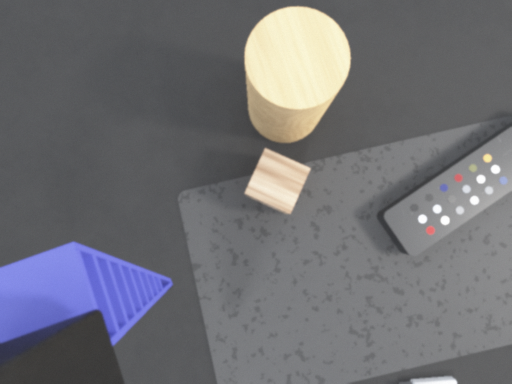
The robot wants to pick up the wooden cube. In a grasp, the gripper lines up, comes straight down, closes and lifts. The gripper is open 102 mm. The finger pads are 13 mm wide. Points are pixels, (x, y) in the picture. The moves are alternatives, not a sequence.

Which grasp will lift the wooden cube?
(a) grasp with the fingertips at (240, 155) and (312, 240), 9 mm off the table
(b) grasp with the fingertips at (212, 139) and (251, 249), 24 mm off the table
(a)

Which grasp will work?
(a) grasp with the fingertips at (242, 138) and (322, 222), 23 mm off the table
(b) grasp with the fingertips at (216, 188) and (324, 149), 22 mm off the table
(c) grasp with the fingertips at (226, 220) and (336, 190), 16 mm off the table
(a)
